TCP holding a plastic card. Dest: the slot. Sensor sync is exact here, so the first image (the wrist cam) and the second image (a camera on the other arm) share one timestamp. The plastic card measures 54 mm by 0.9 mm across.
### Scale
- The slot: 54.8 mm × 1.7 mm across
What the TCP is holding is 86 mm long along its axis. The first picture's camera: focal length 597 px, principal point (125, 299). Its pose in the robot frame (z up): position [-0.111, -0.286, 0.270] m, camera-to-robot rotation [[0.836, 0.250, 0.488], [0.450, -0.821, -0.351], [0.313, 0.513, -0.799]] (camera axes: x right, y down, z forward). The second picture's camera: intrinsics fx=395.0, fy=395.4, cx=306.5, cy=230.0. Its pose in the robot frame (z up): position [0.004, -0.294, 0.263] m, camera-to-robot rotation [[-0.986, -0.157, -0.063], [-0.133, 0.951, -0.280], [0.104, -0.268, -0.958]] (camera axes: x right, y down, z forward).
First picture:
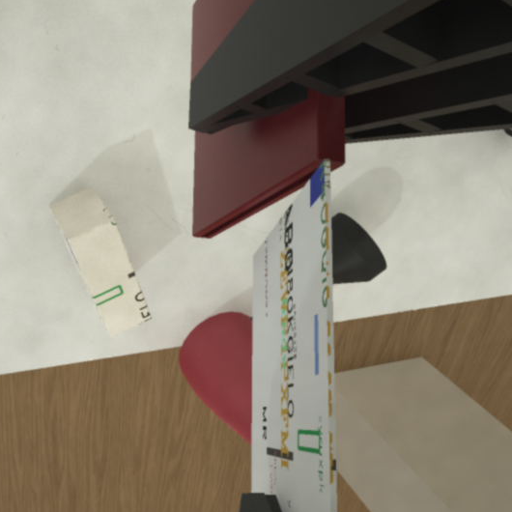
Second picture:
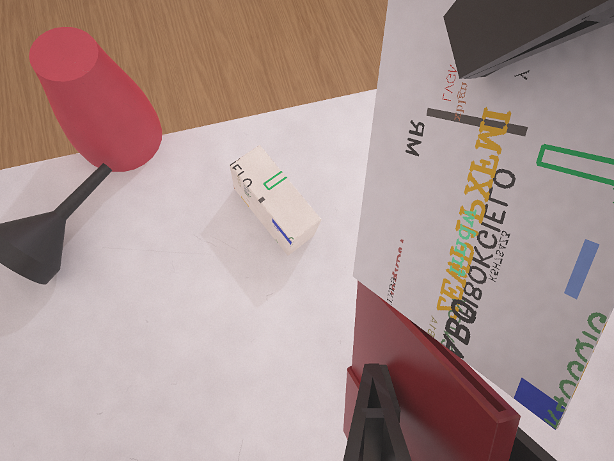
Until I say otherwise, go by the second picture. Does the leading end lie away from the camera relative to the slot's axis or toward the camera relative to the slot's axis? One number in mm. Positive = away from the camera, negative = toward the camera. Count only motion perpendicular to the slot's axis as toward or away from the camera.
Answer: -8.2

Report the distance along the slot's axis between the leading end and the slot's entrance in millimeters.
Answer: 3.6 mm

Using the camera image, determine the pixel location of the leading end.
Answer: (431, 334)

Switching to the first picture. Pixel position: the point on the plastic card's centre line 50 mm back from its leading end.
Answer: (283, 481)

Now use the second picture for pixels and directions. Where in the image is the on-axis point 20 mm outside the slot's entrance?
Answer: (428, 249)

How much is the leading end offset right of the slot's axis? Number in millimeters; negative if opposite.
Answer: 3.0

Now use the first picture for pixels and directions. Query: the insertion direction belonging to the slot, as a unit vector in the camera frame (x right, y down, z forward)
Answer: [0.04, -0.99, 0.12]

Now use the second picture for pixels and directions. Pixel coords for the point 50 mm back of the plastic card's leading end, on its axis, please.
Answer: (489, 92)

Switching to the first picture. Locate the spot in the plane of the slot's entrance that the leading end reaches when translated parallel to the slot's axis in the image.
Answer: (283, 199)

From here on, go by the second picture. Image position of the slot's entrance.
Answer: (418, 325)

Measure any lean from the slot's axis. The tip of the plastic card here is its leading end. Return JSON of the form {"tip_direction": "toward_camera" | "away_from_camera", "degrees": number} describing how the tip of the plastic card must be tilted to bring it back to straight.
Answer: {"tip_direction": "toward_camera", "degrees": 2}

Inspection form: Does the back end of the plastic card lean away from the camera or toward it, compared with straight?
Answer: The back end leans 2° toward the camera.

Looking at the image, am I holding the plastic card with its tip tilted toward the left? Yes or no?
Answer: Yes

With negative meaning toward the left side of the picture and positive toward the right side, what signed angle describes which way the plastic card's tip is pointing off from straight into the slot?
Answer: -4°

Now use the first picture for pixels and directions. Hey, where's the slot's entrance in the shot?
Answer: (251, 209)

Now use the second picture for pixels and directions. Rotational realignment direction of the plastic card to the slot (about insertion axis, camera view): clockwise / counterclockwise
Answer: clockwise

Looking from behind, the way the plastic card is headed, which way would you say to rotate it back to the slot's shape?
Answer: Clockwise.

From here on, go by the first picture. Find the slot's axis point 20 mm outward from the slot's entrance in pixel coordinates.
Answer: (250, 303)

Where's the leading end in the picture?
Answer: (282, 217)

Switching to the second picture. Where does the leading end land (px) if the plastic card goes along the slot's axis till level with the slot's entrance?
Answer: (428, 348)

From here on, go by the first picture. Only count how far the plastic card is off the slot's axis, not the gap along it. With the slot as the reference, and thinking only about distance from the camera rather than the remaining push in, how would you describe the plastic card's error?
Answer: Closer to the camera than the target

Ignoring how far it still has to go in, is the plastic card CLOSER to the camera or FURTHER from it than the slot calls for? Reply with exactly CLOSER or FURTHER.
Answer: CLOSER
